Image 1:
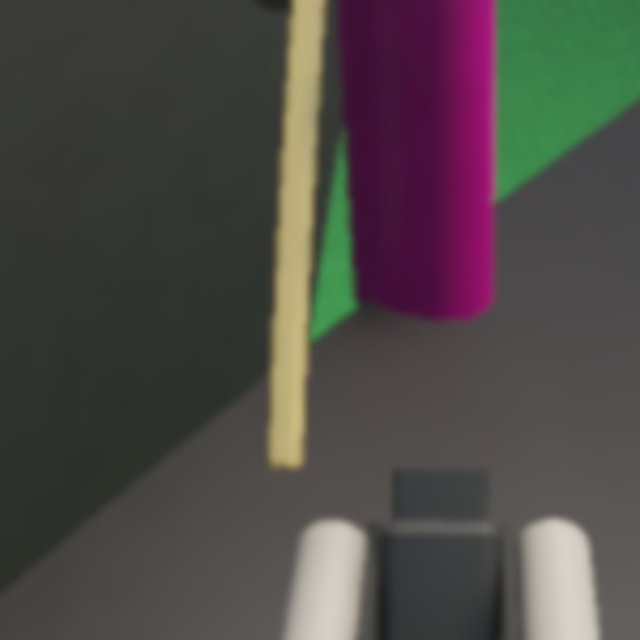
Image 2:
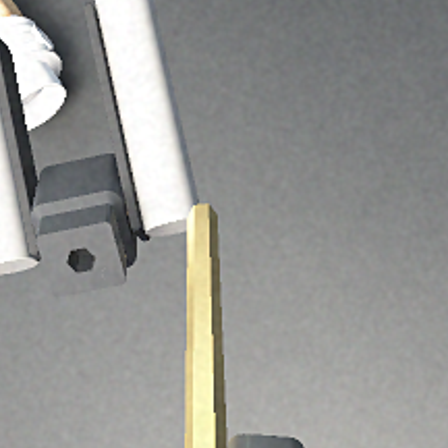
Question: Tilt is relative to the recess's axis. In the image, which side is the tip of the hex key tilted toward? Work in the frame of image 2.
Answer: Right
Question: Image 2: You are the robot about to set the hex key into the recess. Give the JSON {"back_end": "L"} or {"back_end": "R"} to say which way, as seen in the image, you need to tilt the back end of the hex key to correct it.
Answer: {"back_end": "R"}
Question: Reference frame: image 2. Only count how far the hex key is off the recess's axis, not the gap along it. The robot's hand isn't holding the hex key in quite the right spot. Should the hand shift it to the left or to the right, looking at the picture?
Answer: It should shift it to the left.
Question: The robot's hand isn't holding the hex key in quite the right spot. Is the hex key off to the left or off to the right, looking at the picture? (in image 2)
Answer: It's off to the right.
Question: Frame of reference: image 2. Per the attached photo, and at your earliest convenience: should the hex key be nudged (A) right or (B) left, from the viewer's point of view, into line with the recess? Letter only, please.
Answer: B
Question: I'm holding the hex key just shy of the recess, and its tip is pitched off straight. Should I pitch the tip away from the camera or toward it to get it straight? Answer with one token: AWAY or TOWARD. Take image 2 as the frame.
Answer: TOWARD
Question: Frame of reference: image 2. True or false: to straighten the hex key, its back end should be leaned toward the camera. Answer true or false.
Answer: false
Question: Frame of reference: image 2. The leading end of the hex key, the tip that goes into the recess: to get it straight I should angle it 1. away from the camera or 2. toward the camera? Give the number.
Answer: 2
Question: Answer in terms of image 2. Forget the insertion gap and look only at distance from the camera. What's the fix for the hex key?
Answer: Move it away from the camera.
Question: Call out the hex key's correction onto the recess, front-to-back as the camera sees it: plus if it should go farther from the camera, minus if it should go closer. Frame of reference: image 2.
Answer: +9 mm
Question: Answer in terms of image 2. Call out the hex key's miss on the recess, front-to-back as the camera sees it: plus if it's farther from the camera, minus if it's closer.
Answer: -9 mm
